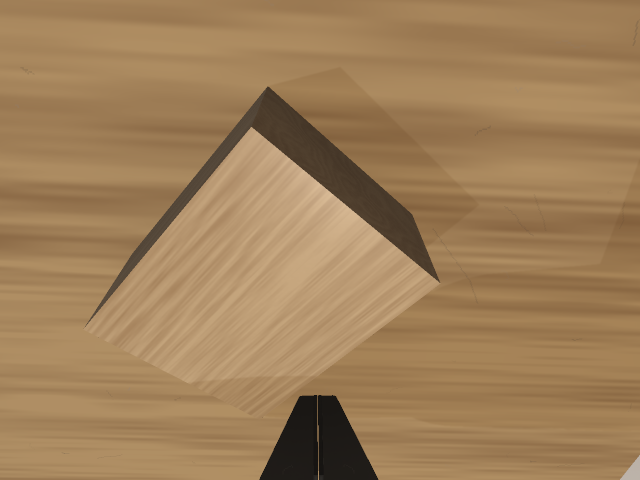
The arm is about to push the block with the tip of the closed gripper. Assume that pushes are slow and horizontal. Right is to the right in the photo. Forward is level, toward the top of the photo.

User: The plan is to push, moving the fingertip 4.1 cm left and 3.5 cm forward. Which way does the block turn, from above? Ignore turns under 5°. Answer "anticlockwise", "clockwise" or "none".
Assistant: clockwise

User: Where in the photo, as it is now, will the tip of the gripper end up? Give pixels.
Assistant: [168, 318]

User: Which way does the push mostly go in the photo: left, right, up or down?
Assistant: left

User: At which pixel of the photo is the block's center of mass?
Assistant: [263, 266]
